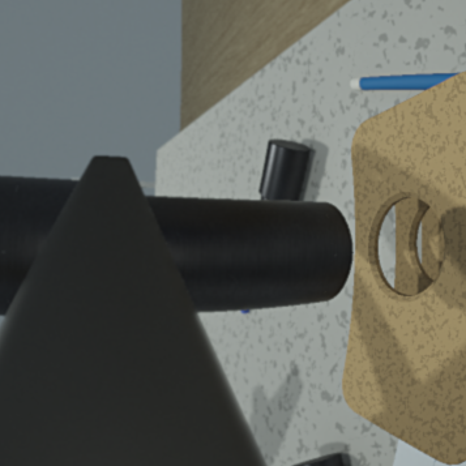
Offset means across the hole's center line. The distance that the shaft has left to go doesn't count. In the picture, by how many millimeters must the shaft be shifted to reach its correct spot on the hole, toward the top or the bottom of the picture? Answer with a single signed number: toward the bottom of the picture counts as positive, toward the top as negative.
+0.8 mm
